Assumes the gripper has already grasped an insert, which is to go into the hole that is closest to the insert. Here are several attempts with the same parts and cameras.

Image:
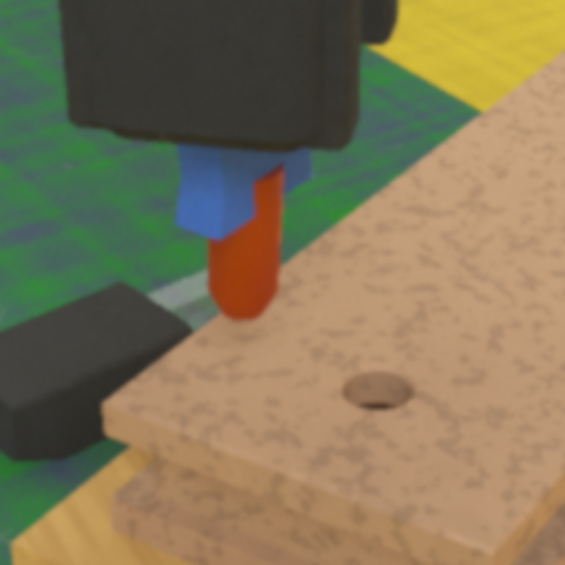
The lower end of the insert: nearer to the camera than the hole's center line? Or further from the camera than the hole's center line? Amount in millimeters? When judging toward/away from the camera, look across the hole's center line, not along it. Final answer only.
Nearer, 1.8 mm

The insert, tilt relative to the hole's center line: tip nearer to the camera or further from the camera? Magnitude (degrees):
0 degrees

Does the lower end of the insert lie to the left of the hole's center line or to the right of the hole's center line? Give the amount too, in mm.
Left, 11.2 mm

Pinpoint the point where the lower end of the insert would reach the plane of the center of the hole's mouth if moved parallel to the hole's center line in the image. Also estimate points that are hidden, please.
[244, 400]

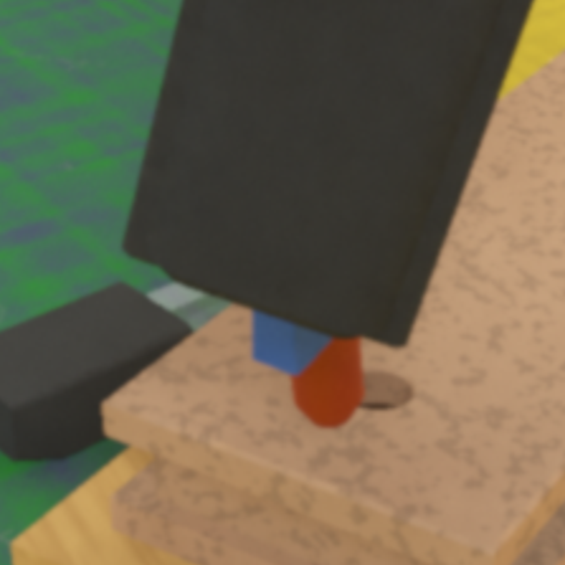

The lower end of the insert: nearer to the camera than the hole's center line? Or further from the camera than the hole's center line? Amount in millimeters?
Nearer, 7.9 mm

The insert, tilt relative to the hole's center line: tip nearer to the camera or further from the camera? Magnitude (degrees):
Further, 8 degrees

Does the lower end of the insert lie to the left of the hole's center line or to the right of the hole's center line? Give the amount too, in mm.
Left, 3.9 mm

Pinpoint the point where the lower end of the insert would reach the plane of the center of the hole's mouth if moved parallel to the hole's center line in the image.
[330, 442]

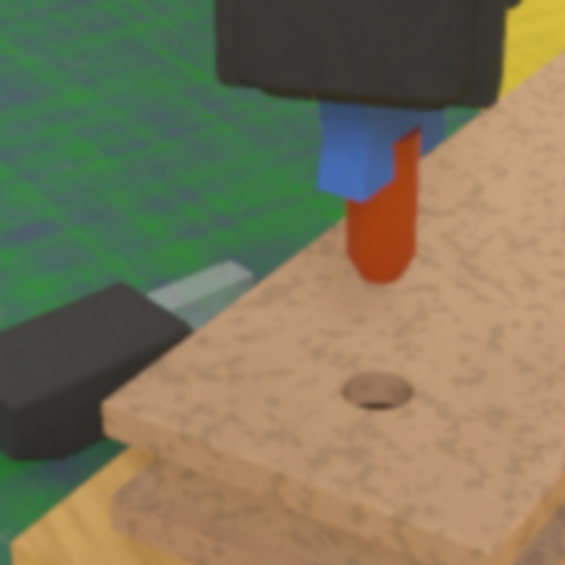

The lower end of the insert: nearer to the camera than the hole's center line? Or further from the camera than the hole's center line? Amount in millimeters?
0.0 mm

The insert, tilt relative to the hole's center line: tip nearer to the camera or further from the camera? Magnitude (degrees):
0 degrees

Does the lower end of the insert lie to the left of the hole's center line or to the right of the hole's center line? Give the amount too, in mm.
0.0 mm

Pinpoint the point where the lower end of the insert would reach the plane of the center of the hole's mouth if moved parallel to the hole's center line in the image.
[377, 387]

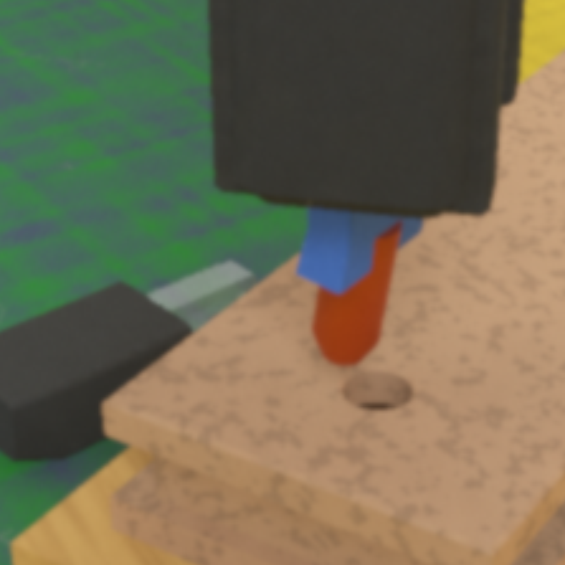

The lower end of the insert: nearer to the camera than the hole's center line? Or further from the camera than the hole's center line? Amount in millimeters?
Nearer, 1.0 mm

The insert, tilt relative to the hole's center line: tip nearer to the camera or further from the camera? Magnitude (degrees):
Further, 2 degrees

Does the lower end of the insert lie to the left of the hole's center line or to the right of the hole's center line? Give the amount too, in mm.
Left, 3.0 mm

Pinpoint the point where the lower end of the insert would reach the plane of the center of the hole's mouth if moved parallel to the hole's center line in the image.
[341, 394]

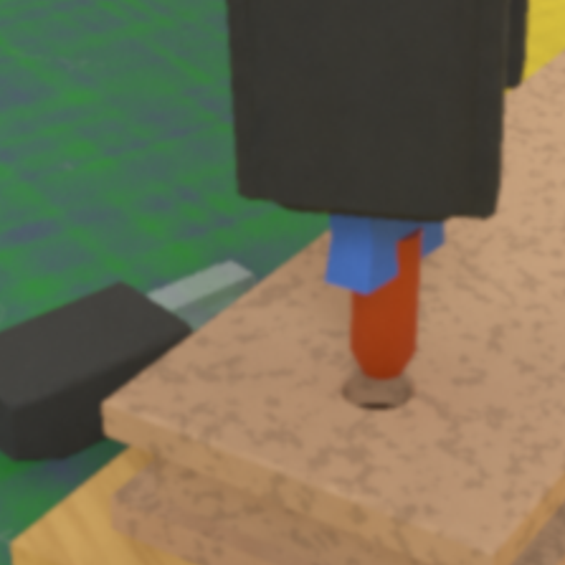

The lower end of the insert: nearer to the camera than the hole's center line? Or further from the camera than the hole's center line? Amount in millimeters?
Further, 2.1 mm

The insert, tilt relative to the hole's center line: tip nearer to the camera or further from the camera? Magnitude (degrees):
Nearer, 7 degrees

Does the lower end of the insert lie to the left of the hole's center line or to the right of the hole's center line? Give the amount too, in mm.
Right, 0.3 mm

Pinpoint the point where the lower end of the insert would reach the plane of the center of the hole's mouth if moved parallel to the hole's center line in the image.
[382, 373]

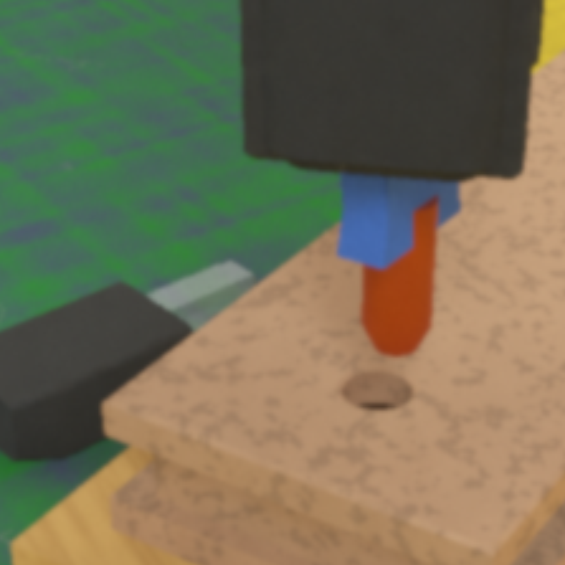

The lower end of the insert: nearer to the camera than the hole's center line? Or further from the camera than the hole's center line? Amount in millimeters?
Nearer, 3.6 mm

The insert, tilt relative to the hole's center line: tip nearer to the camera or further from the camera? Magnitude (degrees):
Nearer, 5 degrees

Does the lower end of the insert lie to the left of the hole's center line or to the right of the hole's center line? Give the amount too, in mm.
Right, 1.4 mm

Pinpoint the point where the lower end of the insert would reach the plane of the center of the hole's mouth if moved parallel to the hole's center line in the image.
[393, 412]

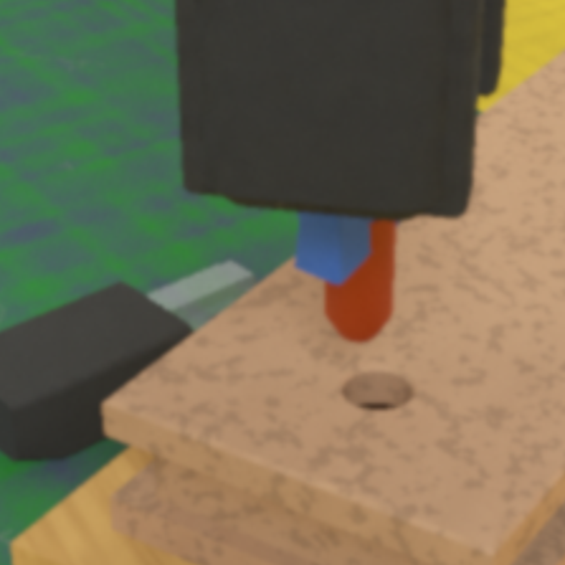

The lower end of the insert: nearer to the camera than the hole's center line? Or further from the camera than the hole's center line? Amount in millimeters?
Further, 0.3 mm

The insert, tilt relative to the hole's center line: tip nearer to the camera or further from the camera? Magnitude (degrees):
Further, 9 degrees

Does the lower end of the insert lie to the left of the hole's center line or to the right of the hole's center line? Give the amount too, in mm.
Left, 1.7 mm

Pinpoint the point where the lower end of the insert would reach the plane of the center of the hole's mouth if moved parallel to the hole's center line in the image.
[357, 385]
